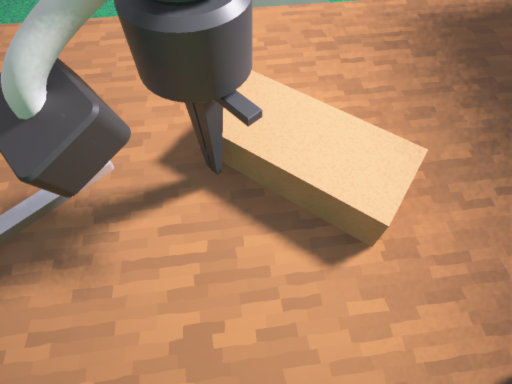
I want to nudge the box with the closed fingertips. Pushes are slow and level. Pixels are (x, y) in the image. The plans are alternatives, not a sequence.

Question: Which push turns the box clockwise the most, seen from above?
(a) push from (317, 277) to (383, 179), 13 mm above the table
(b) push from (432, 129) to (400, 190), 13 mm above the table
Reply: (b)

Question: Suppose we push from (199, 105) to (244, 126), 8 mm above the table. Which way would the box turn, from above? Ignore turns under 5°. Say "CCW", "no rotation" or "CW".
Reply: no rotation

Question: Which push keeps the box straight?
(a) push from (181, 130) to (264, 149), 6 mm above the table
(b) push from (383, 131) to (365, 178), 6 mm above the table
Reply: (a)

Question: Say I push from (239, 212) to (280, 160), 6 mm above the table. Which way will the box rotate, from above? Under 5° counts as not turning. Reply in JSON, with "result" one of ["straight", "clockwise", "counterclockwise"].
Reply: {"result": "clockwise"}

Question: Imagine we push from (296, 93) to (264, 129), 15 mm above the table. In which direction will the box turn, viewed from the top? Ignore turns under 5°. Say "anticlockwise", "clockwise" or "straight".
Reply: anticlockwise

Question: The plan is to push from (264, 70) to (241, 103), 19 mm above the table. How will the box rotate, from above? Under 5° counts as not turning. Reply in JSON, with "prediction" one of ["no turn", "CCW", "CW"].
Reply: {"prediction": "CCW"}
